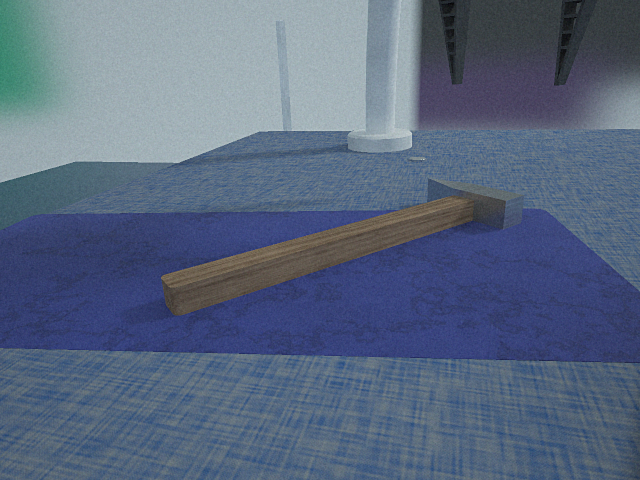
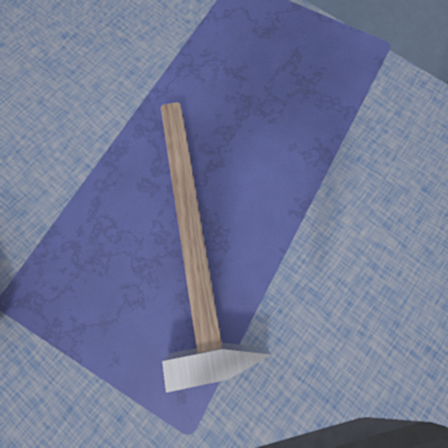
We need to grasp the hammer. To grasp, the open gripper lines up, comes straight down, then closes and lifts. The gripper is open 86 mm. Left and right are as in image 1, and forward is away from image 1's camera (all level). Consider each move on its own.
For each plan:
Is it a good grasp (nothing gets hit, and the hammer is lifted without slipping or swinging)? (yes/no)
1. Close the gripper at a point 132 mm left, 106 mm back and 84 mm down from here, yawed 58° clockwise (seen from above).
no
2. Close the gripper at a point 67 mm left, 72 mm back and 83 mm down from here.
yes
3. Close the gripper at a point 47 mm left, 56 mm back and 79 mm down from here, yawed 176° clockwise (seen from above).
yes
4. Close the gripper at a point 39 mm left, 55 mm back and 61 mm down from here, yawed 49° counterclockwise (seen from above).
no
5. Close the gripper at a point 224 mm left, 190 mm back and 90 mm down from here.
no
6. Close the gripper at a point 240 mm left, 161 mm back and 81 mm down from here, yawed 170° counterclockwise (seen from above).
no
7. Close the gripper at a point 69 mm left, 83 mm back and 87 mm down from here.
yes
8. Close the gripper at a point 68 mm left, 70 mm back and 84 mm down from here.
yes
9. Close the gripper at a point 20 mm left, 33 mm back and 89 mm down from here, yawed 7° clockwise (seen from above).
no
